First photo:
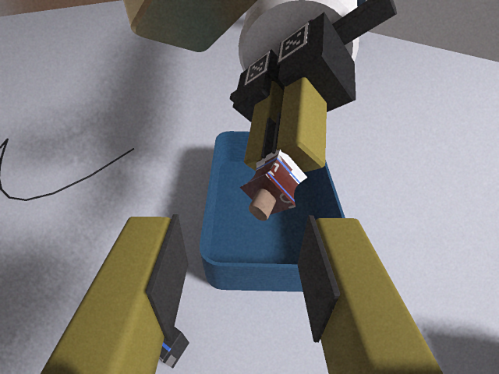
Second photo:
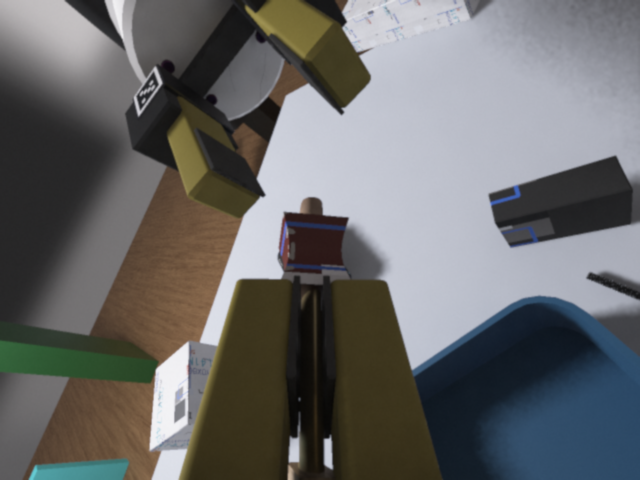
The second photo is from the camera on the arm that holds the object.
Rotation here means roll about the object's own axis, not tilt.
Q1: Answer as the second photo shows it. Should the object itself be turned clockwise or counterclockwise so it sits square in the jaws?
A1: Counterclockwise

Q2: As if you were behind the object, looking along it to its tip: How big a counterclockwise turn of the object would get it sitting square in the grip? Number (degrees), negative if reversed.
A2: 9

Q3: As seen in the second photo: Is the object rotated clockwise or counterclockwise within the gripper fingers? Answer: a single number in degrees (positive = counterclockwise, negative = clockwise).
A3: -9
